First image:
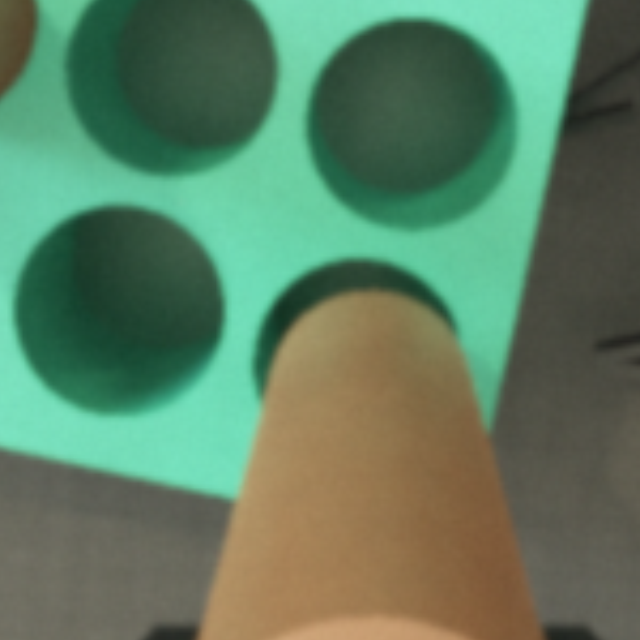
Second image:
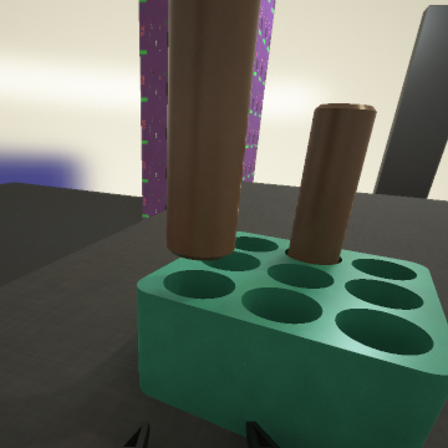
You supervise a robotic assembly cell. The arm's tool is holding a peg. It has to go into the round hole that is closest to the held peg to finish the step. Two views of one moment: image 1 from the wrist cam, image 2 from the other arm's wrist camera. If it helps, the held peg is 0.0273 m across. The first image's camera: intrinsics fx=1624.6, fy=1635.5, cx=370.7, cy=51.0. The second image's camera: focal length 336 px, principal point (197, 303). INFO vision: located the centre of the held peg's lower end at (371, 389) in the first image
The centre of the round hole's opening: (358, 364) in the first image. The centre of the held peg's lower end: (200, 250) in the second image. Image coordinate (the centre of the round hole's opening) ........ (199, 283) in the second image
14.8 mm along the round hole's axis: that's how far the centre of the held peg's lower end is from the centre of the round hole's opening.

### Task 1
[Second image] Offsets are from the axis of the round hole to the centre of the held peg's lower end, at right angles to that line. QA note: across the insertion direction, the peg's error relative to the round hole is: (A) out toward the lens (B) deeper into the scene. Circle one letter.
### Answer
A
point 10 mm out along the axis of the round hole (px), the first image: (358, 380)
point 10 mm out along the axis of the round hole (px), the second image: (200, 260)
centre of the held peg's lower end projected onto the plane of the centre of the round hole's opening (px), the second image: (198, 284)
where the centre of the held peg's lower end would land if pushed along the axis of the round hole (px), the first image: (371, 365)
